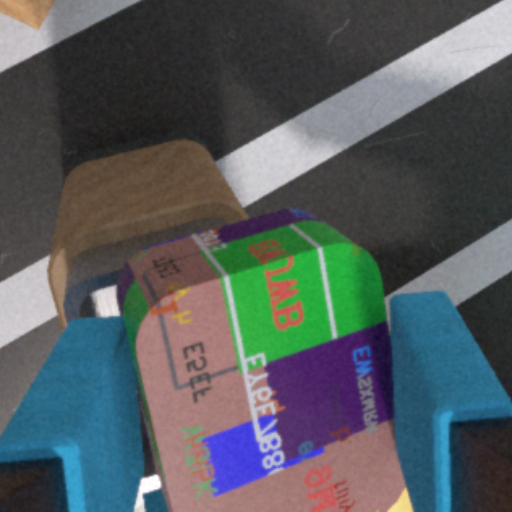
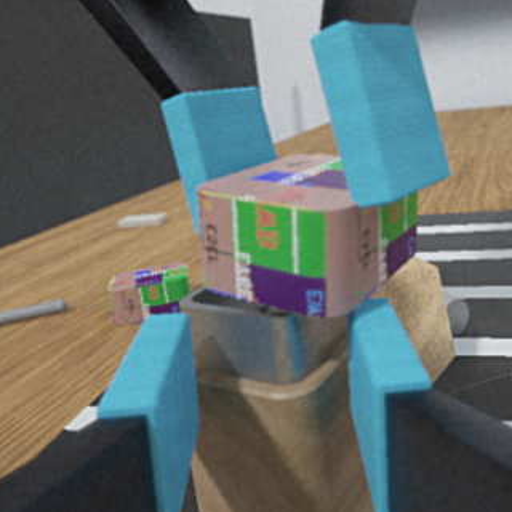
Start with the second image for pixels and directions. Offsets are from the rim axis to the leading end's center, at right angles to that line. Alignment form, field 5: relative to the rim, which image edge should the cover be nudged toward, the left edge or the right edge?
Left edge
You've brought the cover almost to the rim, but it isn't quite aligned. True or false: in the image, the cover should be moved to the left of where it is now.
True
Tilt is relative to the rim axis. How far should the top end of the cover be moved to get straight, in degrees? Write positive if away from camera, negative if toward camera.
+3°
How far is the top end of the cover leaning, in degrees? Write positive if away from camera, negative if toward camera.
-3°
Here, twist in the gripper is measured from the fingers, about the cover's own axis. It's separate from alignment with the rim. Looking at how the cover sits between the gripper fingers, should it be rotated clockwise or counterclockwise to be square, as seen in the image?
Clockwise
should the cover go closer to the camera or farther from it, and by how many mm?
farther from the camera, 4.0 mm
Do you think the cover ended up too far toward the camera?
Yes
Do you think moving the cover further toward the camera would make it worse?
Yes
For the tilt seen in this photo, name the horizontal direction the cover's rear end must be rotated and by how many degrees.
Left, 6°
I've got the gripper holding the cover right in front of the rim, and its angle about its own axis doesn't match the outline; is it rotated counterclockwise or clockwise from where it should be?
It's rotated 2° clockwise from where it should be.
